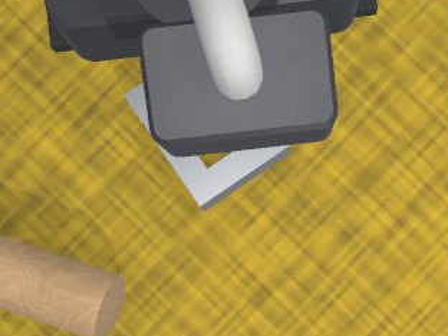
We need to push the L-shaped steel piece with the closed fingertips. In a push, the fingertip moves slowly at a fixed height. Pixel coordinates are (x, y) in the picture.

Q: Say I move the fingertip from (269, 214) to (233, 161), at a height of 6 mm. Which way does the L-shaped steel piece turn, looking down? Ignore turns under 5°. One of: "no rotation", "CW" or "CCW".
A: CCW
